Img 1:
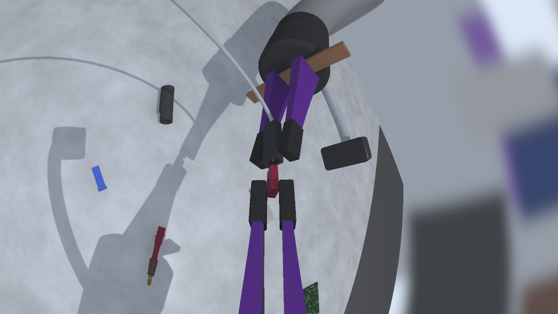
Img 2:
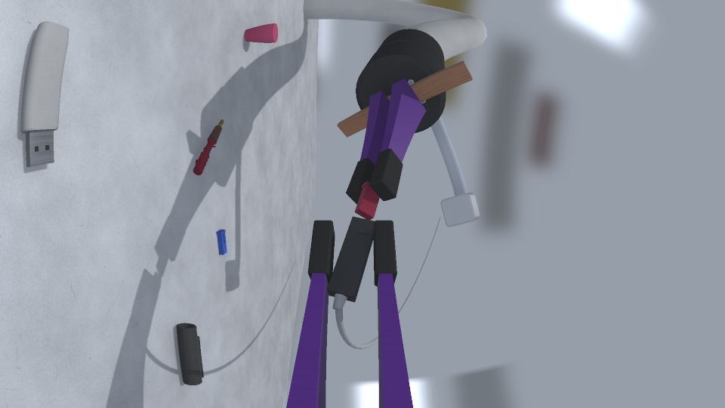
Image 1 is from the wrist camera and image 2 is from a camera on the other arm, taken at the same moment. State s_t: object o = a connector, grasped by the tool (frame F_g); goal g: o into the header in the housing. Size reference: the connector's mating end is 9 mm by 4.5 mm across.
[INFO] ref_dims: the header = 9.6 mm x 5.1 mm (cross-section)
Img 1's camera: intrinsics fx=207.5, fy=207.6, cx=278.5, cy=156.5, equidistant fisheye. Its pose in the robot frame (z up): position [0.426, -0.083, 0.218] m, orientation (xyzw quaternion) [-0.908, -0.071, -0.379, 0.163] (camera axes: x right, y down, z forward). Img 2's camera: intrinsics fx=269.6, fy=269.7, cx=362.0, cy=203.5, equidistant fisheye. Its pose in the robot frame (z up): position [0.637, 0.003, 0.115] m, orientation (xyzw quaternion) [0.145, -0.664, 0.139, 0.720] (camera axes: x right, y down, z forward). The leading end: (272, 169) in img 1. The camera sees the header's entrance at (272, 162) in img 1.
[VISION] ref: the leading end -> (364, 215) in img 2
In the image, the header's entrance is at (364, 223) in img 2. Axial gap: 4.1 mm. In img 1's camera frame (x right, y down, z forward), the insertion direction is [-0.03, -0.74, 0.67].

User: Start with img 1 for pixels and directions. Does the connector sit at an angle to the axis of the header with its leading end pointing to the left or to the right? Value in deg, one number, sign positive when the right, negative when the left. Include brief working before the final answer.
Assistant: Leading end at (272, 169)
10 mm back along its center line: (272, 182)
If it were straight, that would be at (272, 181)
The difference has a component of 0.4 px to the right
At about 1.64 px/mm, that's 0.4 / 1.64 = 0.2 mm
Its back end leans asin(0.2 / 10) = 1° that way, so its leading end points to the left
Final answer: -1
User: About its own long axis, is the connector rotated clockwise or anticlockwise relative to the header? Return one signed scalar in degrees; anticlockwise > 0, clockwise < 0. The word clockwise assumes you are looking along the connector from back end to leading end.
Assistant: 34
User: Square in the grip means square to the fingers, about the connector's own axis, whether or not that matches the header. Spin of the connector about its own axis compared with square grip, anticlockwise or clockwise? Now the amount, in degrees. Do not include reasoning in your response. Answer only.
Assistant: 18 deg clockwise
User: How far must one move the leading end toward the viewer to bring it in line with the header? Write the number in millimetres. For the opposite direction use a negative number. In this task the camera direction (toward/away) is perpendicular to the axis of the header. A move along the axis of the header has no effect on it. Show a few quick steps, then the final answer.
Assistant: Img 1: leading end at (272, 169), header at (272, 162)
Img 2: leading end at (364, 215), header at (364, 223)
Let g be the gap along the axis, d the offset away from img 1's camera, and s the offset to the right in img 1
s ≈ -0.4 mm
In img 1 it looks 4.0 mm out along the axis: 0.76 g + 0.65 d = 4.0
In img 2 it looks -1.3 mm across the axis (right is positive): -0.76 d + 0.66 s = -1.3
Solving: g = 4.1 mm, d = 1.4 mm
Final answer: 1.4
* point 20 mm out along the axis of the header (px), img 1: (273, 188)
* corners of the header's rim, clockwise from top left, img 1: (264, 163), (276, 157), (281, 161), (269, 167)
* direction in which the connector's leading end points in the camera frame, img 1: [-0.05, -0.76, 0.65]
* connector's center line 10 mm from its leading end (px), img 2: (368, 199)
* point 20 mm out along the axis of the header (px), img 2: (373, 193)
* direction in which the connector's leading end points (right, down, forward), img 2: [-0.26, 0.78, -0.58]
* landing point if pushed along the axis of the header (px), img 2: (361, 221)
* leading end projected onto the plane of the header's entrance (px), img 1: (272, 164)
